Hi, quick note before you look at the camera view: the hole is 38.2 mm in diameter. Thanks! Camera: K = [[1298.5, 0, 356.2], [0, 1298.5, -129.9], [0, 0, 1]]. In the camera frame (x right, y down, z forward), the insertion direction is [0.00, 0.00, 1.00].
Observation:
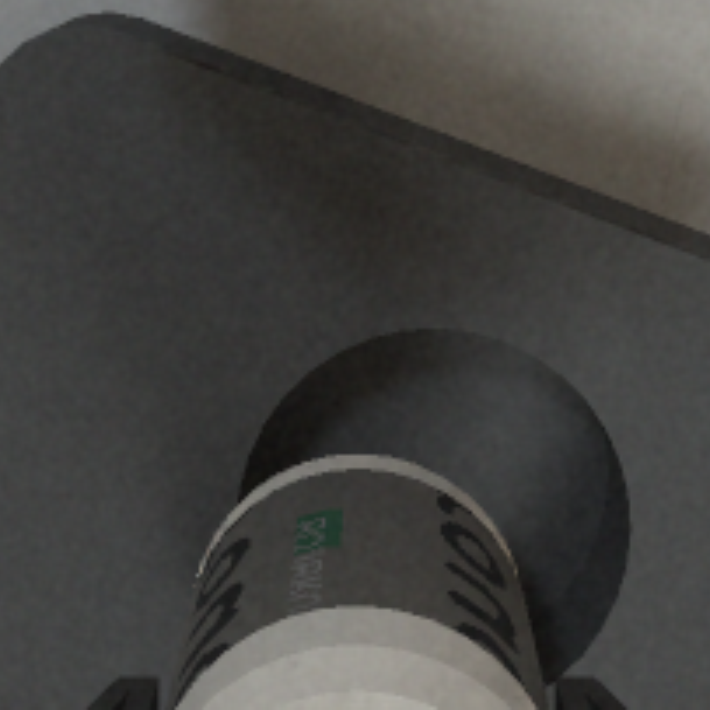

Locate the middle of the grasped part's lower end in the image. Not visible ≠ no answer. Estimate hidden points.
(358, 608)
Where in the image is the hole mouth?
(433, 525)
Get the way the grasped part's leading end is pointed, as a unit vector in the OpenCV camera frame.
[0.01, 0.00, 1.00]
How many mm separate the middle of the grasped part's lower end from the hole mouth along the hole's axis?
1.9 mm
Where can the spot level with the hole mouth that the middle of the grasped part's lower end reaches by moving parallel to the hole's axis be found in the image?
(358, 597)
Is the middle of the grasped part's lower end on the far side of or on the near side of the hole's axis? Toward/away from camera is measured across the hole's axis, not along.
Far side
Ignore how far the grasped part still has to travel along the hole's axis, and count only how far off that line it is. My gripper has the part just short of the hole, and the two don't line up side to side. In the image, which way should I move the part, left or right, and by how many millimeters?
Right, 7.6 mm
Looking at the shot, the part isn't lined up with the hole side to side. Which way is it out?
Left
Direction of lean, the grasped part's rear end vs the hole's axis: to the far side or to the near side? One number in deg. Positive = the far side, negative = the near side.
0
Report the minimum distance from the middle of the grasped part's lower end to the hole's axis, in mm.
10.0 mm
